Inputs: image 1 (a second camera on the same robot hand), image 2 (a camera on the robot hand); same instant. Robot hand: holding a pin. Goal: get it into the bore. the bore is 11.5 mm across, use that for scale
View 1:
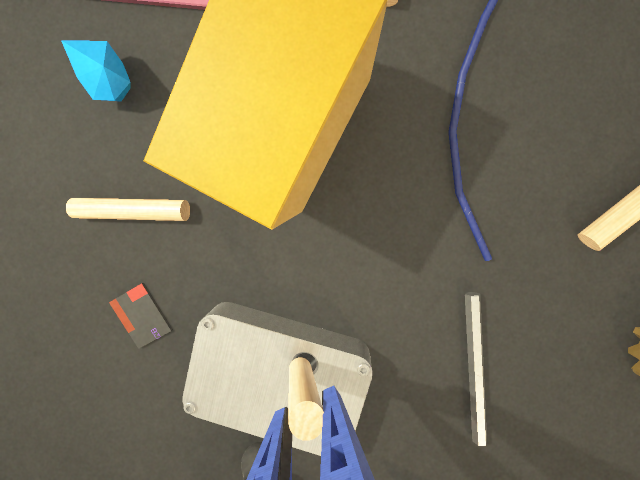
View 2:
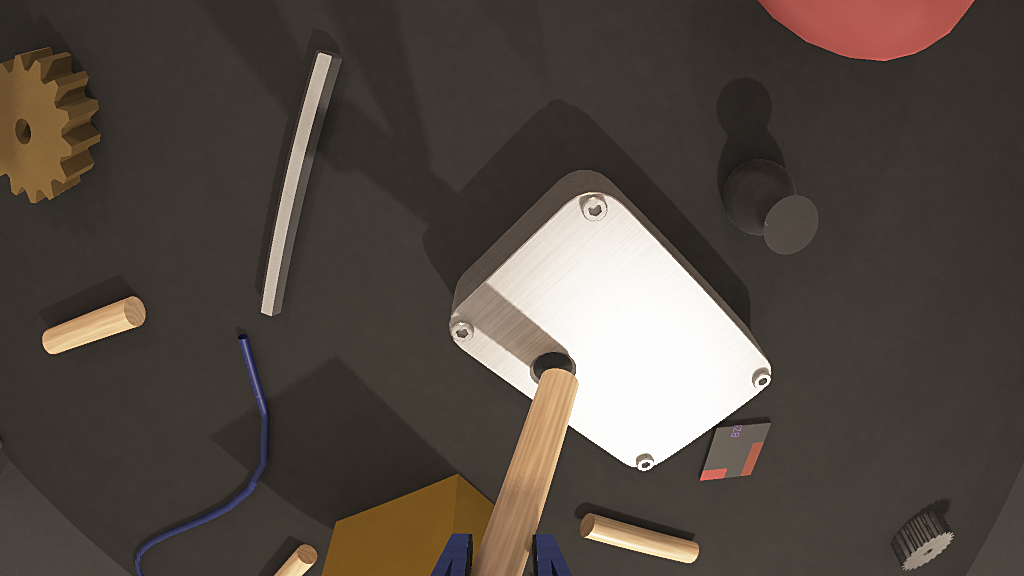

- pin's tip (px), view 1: (300, 369)
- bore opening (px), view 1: (305, 364)
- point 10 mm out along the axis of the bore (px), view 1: (302, 376)
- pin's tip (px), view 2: (559, 381)
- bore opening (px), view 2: (553, 370)
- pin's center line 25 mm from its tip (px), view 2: (536, 454)
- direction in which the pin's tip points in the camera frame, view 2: [0.29, -0.63, 0.72]
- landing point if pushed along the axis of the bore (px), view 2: (558, 372)
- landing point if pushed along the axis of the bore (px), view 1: (301, 364)
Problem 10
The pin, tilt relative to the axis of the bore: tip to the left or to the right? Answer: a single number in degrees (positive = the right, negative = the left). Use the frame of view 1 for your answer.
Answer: -5
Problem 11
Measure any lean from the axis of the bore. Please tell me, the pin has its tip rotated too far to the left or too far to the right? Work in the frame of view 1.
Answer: Too far to the left.
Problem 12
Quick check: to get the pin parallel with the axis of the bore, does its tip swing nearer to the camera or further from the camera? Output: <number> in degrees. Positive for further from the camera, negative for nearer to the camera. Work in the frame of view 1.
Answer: -20
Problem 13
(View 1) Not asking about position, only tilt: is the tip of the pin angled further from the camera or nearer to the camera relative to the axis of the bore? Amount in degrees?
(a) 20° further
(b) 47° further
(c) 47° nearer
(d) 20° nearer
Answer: a
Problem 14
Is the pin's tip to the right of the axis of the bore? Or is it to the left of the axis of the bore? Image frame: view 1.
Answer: left
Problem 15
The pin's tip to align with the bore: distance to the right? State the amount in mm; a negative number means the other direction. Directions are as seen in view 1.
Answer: 1.8
